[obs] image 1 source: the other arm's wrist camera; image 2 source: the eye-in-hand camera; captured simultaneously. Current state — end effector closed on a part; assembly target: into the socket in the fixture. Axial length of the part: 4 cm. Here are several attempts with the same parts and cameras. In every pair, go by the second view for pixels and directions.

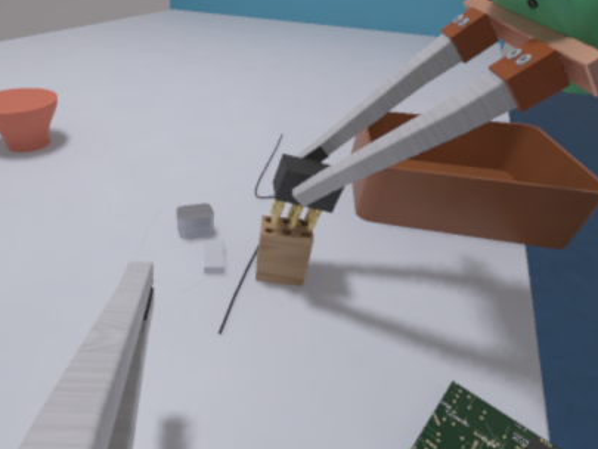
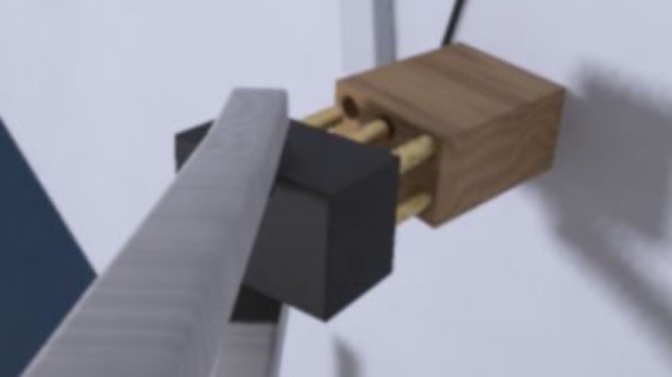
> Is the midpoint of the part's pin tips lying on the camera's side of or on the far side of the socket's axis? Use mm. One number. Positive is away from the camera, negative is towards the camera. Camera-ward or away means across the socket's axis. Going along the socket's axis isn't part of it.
-2
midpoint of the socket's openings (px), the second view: (382, 153)
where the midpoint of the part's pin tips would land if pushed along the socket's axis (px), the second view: (388, 150)
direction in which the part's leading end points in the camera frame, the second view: [0.55, -0.25, 0.80]

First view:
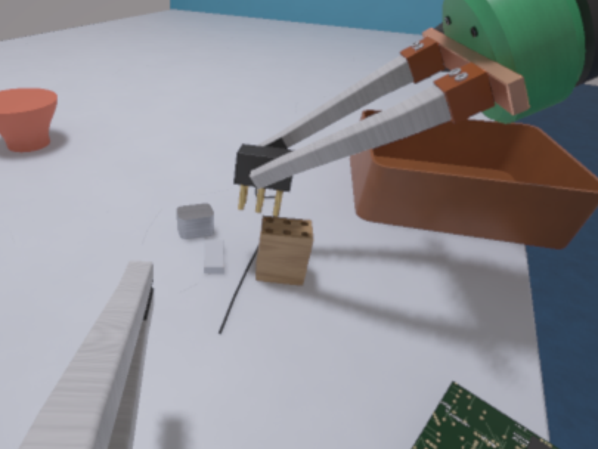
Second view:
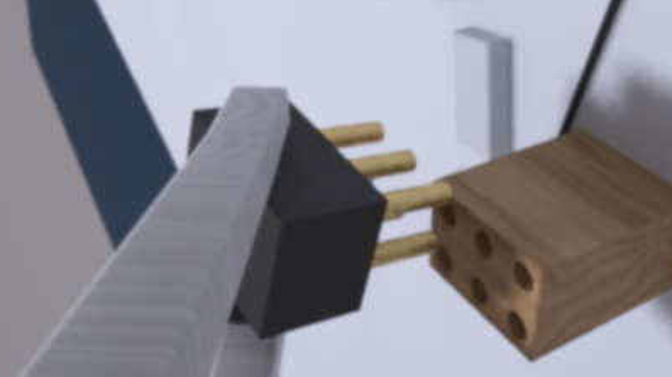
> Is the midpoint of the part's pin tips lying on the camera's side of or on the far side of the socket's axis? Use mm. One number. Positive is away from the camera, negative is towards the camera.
7
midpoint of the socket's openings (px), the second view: (478, 268)
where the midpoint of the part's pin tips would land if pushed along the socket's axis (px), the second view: (424, 177)
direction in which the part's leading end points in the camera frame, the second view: [0.79, -0.09, 0.61]

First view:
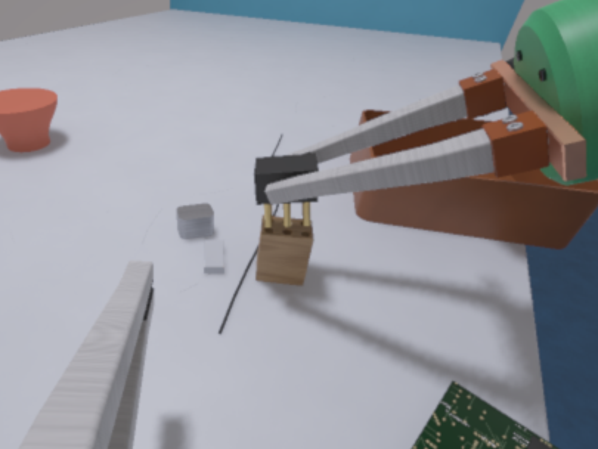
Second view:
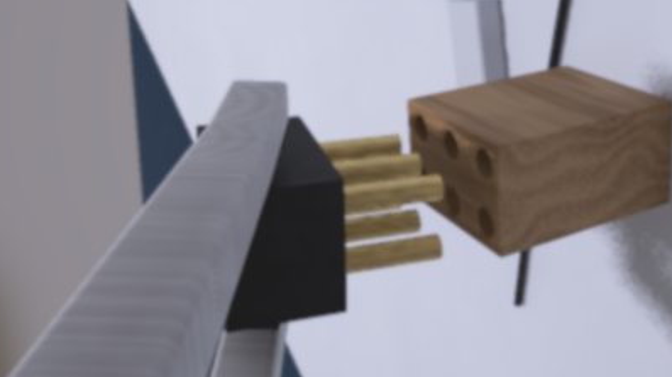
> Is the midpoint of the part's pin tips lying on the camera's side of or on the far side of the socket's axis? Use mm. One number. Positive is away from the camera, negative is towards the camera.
2
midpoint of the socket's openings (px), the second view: (449, 173)
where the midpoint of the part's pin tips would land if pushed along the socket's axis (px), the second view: (447, 184)
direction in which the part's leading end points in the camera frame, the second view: [0.94, -0.09, 0.32]

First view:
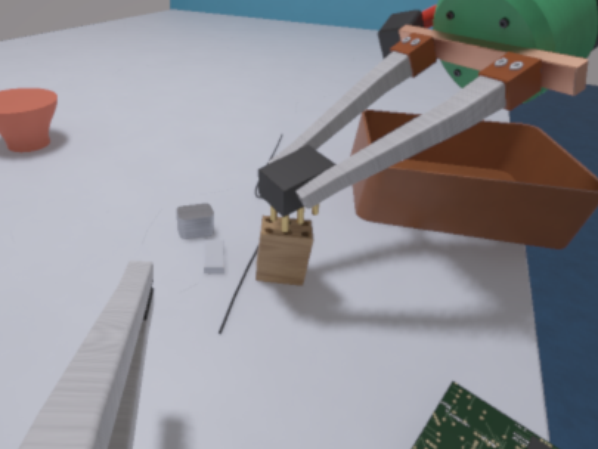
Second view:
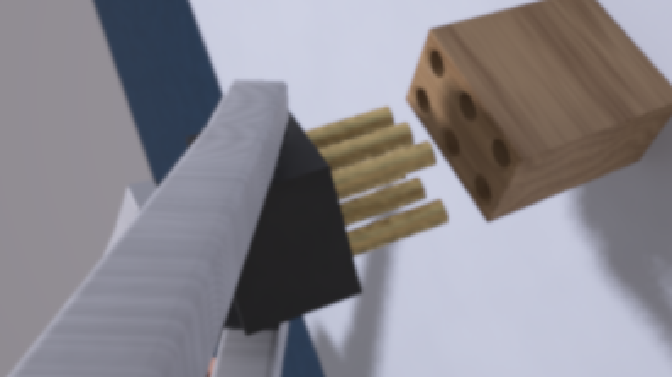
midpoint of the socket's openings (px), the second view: (457, 126)
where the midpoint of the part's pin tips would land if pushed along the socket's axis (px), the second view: (461, 145)
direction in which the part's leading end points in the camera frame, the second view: [0.92, -0.29, 0.26]

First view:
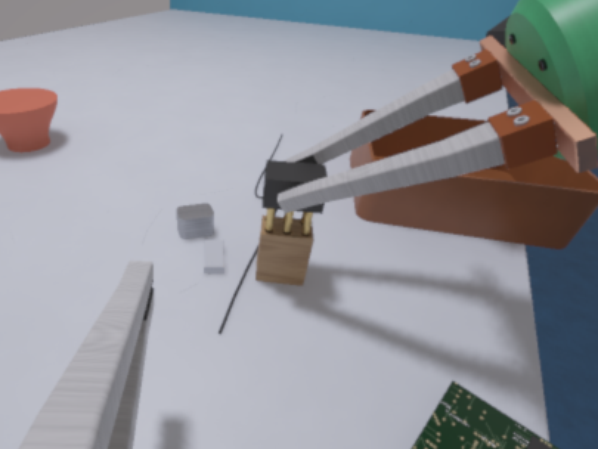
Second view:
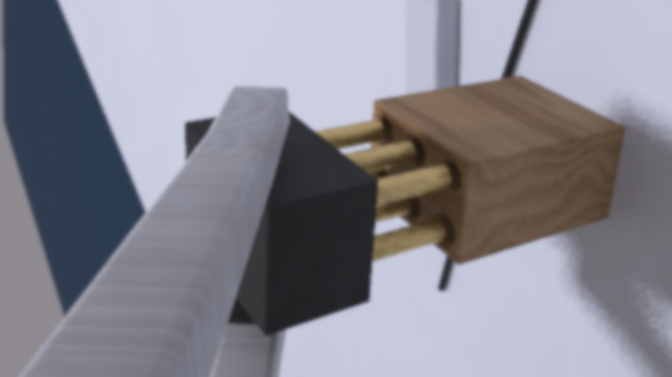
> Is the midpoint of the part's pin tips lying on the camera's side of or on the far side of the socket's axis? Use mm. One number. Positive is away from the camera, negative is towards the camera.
0
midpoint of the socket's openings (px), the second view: (412, 178)
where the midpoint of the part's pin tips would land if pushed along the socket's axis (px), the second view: (411, 176)
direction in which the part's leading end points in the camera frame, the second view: [0.82, -0.14, 0.56]
